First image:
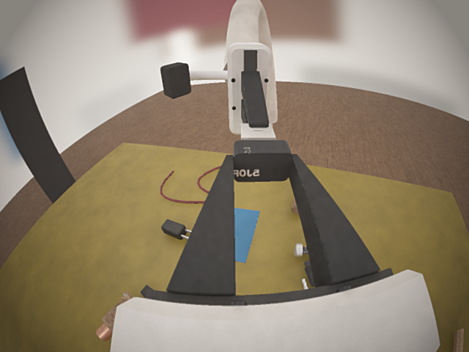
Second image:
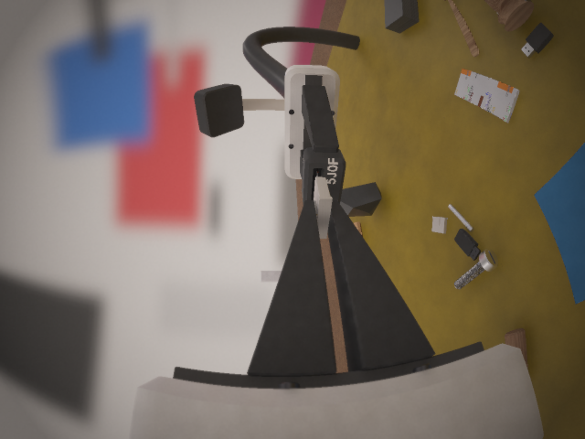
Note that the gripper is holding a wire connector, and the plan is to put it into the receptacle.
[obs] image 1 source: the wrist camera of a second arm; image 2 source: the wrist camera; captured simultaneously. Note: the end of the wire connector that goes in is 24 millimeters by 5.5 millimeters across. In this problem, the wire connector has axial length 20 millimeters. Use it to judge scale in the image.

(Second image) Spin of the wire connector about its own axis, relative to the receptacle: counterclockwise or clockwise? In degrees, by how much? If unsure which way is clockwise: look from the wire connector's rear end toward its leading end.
0 degrees
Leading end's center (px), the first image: [258, 140]
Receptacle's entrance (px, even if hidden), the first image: [260, 147]
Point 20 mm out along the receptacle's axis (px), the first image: [257, 132]
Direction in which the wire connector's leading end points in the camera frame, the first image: [0.01, 0.68, -0.73]
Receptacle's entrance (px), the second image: [317, 186]
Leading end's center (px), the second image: [318, 195]
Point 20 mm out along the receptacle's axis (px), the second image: [321, 208]
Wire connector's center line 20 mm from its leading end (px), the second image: [323, 219]
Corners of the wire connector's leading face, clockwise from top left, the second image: [315, 176], [325, 176], [321, 212], [312, 212]
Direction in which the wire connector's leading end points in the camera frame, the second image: [-0.02, -0.66, 0.75]
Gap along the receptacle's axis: 9 mm
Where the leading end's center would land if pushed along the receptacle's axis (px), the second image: [317, 186]
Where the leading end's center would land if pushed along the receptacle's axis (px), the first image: [260, 147]
